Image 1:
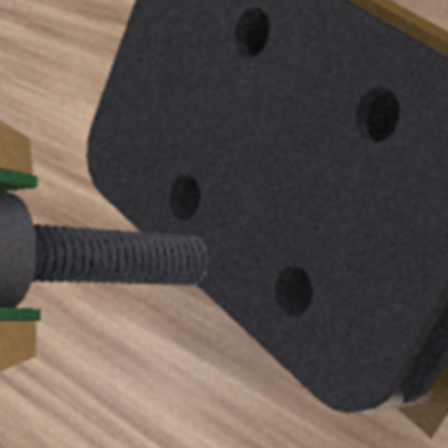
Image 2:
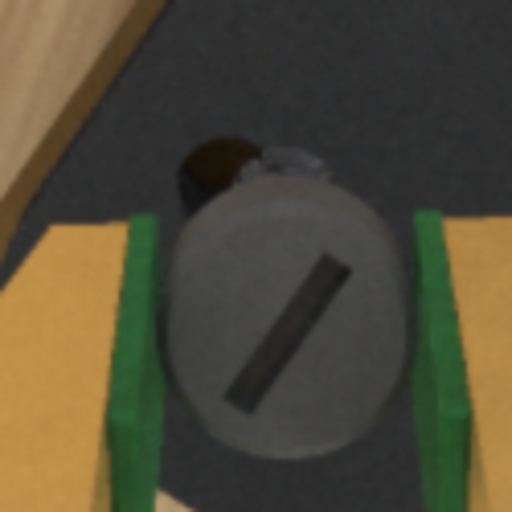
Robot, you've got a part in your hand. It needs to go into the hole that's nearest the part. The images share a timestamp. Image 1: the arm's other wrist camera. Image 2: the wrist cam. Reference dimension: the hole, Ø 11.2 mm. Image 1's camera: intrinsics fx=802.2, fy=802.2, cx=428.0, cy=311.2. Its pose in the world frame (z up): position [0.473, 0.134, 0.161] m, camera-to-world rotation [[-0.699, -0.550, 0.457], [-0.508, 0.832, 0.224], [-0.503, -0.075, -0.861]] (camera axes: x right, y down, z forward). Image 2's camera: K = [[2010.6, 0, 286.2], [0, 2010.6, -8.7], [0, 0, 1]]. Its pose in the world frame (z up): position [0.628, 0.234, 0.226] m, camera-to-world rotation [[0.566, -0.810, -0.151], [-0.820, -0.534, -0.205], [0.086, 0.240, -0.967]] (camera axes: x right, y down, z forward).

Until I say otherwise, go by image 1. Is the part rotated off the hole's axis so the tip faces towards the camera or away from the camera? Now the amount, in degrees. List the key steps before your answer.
If it were straight, the part would be seen about 50° from end-on
It's seen about 54° from end-on
Its back end leans 54 - 50 = 4° away from the camera, so its tip points towards the camera
Answer: 4 deg towards
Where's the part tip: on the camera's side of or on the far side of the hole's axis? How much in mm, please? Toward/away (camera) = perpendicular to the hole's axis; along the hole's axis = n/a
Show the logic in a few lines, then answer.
Image 1: tip at [194, 260], hole at [293, 291]
Image 2: tip at [285, 196], hole at [228, 188]
Let g be the gap along the axis, d the offset away from image 1's camera, and s the offset downward in image 1
s ≈ -5.6 mm
In image 1 it looks 19.3 mm out along the axis: 0.68 g + 0.73 d + 0.02 s = 19.3
In image 2 it looks 0.3 mm out along the axis: 0.28 g - 0.96 d + 0.03 s = 0.3
Solving: g = 22.1 mm, d = 6.0 mm
Answer: 6.0 mm to the far side
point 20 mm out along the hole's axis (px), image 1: [222, 290]
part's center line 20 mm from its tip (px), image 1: [99, 256]
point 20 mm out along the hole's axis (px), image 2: [222, 247]
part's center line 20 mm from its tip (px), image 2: [286, 248]
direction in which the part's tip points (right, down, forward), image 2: [0.00, -0.12, 0.99]
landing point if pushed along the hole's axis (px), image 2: [285, 136]
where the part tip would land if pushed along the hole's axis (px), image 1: [273, 265]
